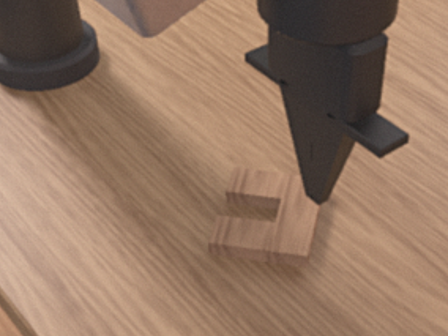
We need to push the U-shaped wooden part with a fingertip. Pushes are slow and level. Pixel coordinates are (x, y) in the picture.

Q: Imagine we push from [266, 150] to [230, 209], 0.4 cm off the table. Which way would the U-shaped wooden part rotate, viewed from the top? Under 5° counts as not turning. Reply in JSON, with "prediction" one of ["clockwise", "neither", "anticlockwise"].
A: {"prediction": "anticlockwise"}

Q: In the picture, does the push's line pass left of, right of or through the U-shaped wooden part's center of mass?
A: Left of it

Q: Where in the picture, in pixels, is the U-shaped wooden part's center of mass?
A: [273, 215]
